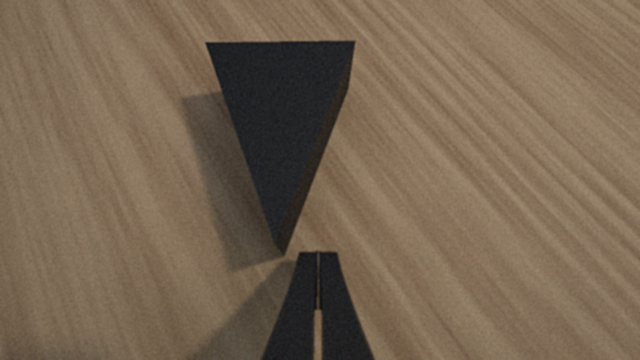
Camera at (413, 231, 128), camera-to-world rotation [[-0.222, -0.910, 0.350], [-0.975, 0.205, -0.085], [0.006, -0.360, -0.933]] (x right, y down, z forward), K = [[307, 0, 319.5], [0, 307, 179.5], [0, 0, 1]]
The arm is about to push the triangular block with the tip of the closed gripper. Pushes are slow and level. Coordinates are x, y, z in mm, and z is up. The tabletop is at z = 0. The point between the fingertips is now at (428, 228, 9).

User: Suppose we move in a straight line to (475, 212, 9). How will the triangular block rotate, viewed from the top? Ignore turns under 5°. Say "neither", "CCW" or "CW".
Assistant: neither
